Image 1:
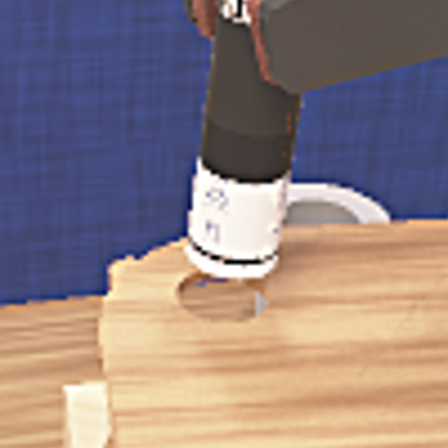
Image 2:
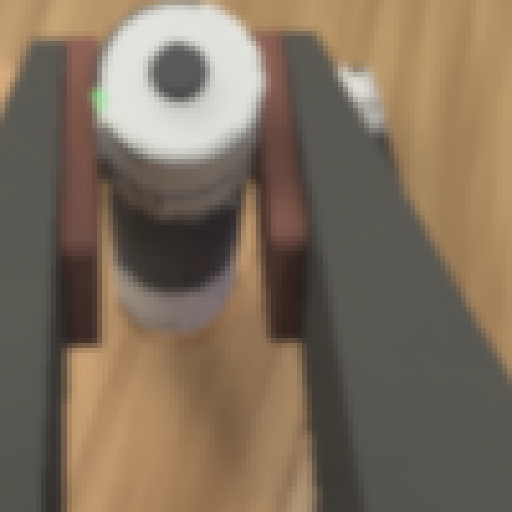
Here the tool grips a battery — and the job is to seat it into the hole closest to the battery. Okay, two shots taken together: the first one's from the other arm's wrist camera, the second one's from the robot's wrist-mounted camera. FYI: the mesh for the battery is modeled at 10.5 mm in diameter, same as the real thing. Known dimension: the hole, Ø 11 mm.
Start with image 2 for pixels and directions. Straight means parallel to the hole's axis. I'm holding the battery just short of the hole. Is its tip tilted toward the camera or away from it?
Away from the camera.
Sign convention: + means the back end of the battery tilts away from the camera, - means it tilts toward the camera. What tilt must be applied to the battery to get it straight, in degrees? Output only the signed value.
+5
